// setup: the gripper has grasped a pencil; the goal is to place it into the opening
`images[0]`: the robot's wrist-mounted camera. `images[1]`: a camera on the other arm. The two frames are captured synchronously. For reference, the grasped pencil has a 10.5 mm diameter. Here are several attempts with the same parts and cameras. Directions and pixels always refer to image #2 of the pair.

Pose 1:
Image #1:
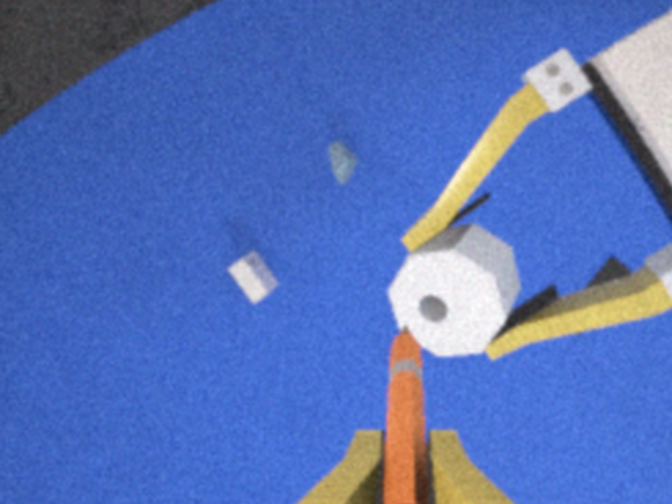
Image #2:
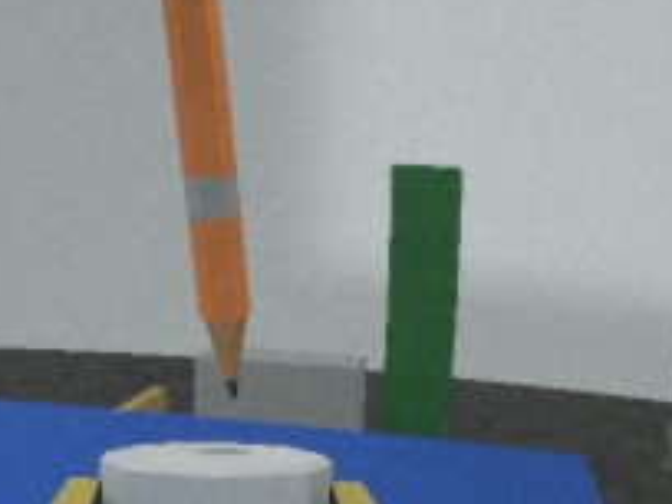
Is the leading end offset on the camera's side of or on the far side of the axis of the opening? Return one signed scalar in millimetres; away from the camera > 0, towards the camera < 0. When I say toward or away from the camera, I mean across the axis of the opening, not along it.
7.6

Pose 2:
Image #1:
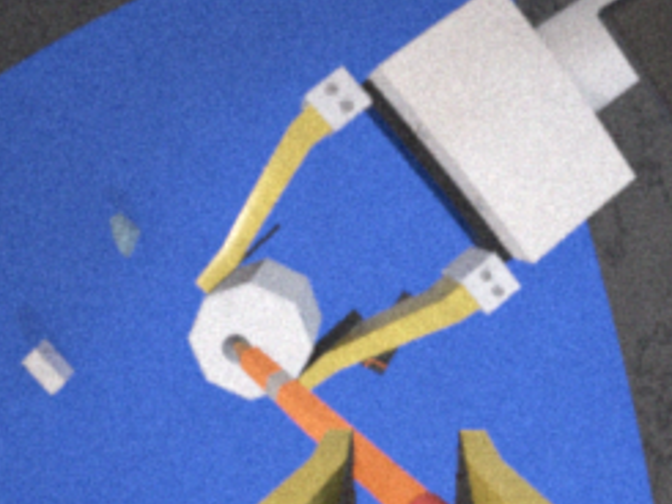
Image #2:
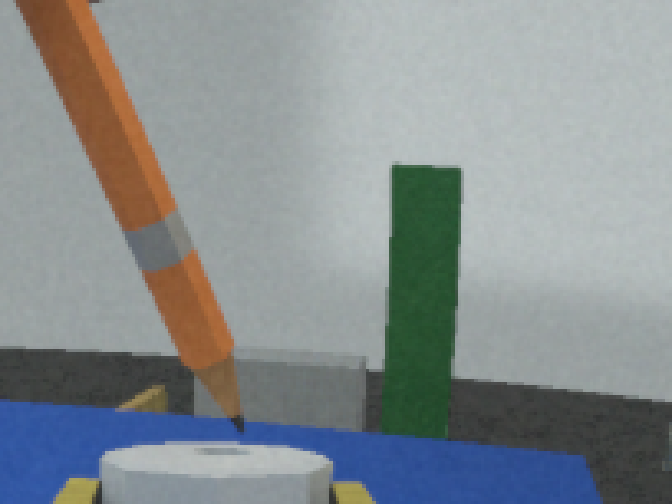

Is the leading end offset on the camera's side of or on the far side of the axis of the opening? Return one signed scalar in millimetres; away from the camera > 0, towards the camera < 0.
-3.1

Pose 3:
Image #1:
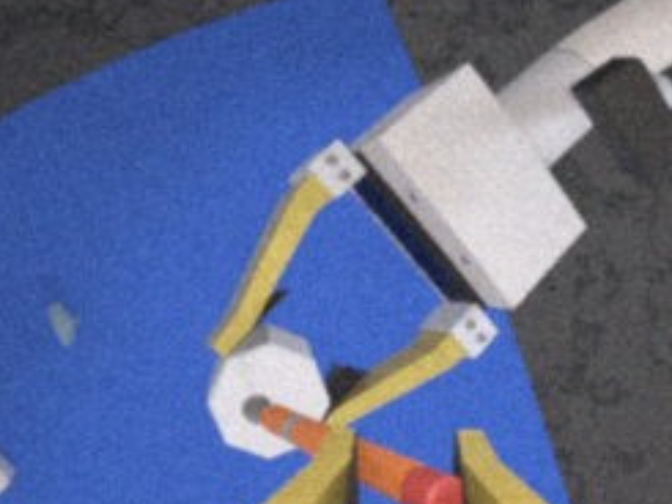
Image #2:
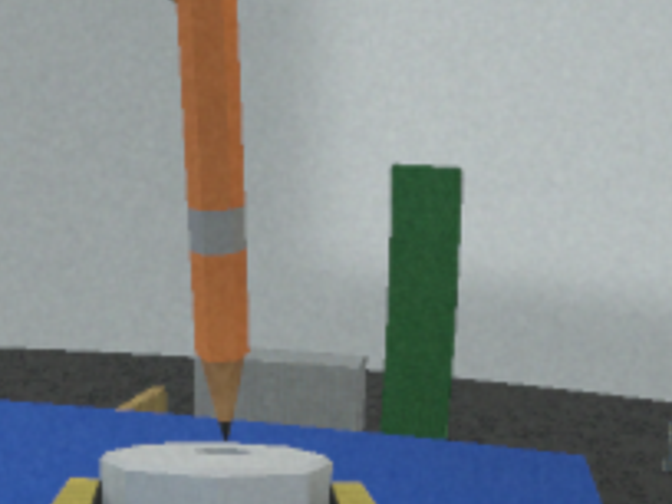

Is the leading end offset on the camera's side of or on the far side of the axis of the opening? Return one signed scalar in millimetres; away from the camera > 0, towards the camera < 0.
-0.3

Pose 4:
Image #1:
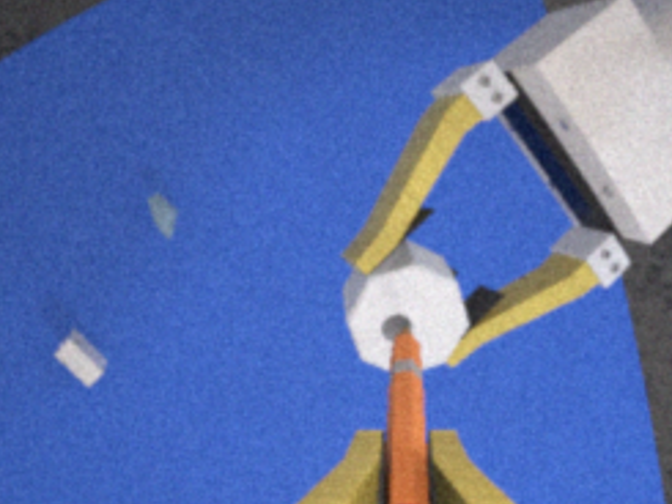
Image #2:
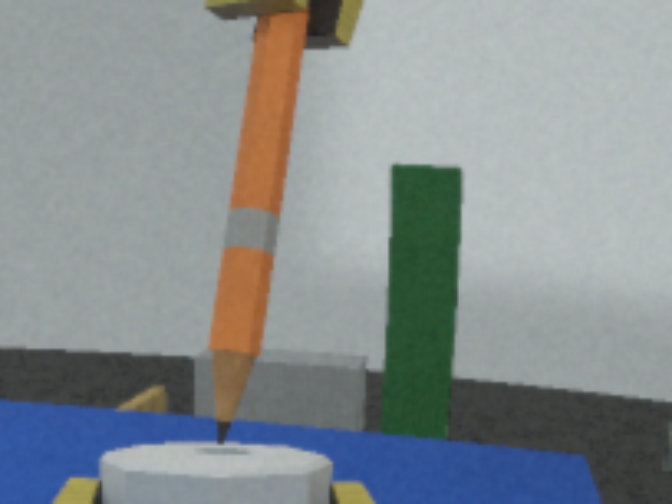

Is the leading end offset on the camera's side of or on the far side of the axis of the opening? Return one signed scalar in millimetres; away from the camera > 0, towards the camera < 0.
-3.4

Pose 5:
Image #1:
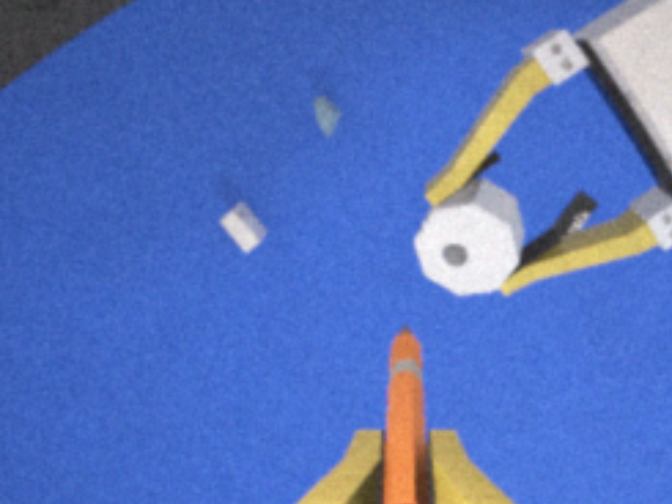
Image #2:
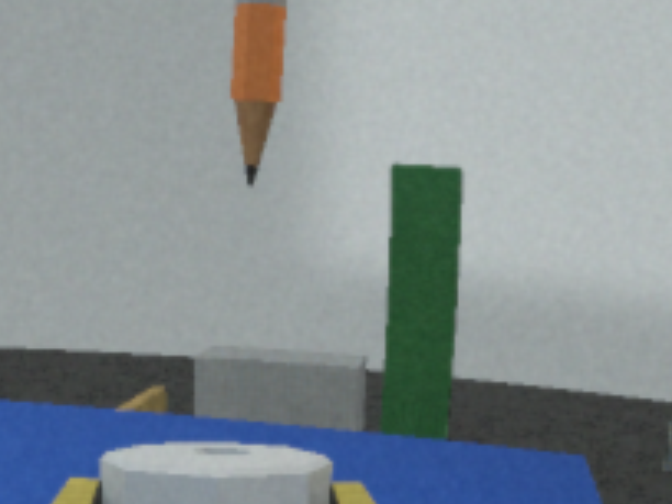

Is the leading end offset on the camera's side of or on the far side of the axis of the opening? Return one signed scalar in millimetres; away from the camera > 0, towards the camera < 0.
7.2
